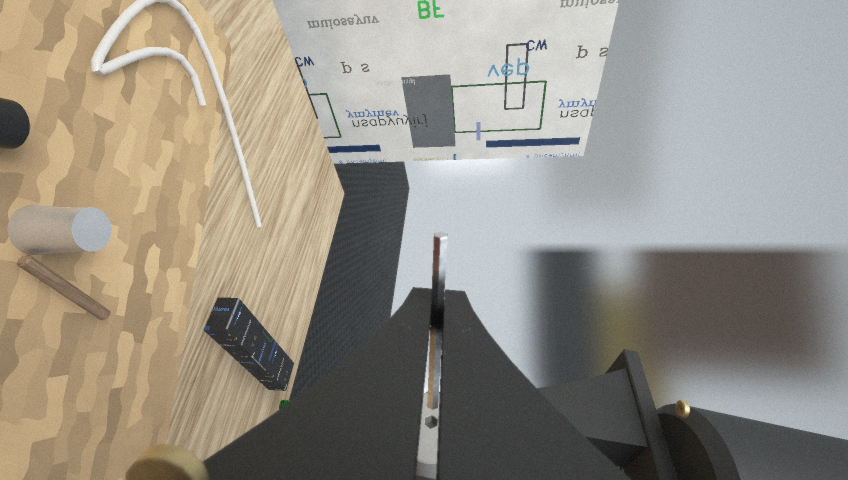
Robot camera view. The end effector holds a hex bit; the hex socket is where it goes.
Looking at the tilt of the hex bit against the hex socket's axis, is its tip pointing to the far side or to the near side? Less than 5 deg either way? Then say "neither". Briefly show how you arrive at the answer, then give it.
If it were straight, the hex bit would be seen about 30° from end-on
It's seen about 40° from end-on
Its rear end leans 40 - 30 = 10° to the far side, so its tip points to the near side
Answer: Near side

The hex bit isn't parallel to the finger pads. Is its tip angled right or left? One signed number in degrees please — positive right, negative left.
1

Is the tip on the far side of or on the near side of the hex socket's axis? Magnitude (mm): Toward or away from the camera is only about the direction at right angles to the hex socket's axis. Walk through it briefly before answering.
Tip at [432, 405], hex socket at [430, 421]
Gap along the axis ≈ 11.2 mm
Pushed straight in, it lands at [431, 426]
Its miss has a component of 5.4 px to the near side
Scale that way ≈ 3.37 px/mm
Offset = 5.4 / 3.37 = 1.6 mm
Answer: Near side, 1.6 mm

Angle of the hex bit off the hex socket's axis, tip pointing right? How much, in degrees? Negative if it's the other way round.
1
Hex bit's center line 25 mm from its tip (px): [436, 332]
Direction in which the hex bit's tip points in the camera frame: [-0.02, 0.88, 0.48]
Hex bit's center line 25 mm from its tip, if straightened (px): [437, 346]
